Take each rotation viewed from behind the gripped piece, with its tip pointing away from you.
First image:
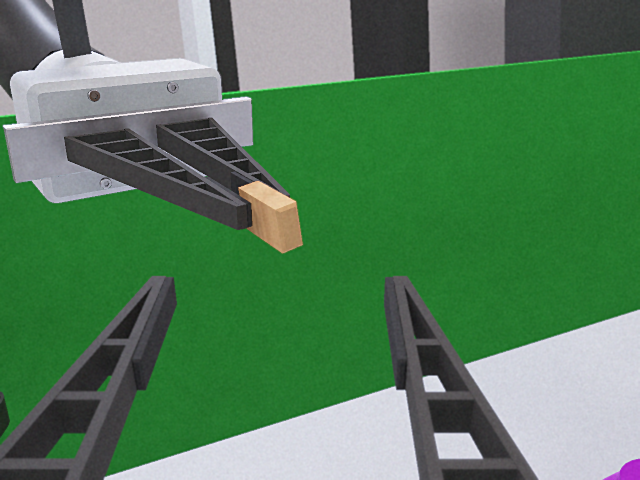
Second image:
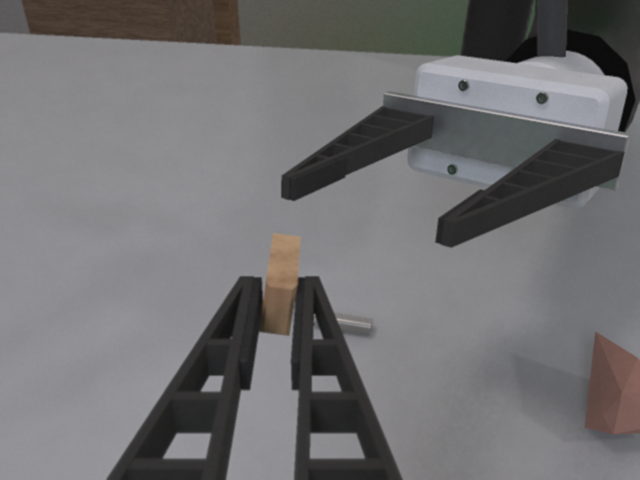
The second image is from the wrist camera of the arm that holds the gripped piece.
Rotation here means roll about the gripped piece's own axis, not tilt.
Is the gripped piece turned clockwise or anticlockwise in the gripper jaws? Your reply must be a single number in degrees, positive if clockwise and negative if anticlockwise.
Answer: 9
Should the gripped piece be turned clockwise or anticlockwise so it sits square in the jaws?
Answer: Anticlockwise
